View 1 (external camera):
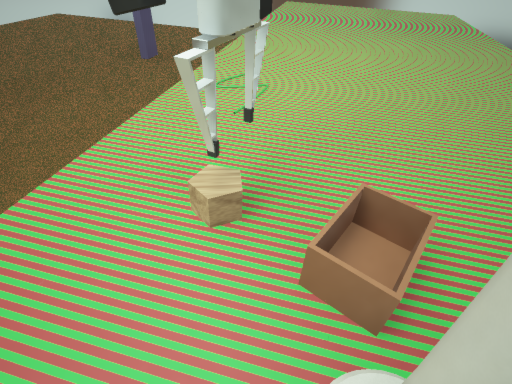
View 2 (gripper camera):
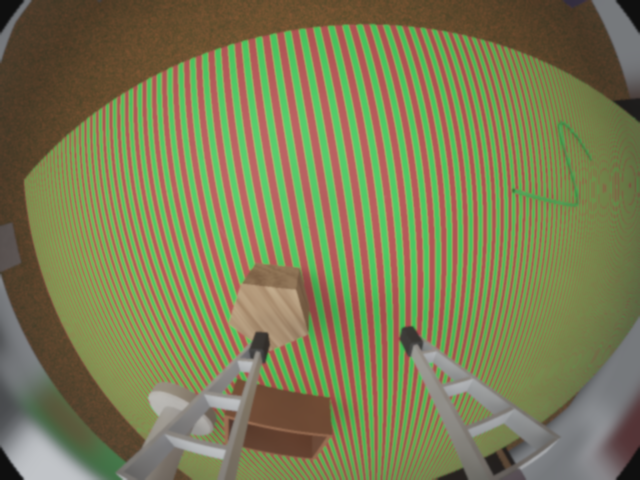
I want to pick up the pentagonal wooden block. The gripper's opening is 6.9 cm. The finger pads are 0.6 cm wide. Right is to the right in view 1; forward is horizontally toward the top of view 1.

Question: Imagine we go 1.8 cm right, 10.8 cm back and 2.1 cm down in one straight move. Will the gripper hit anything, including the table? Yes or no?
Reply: No
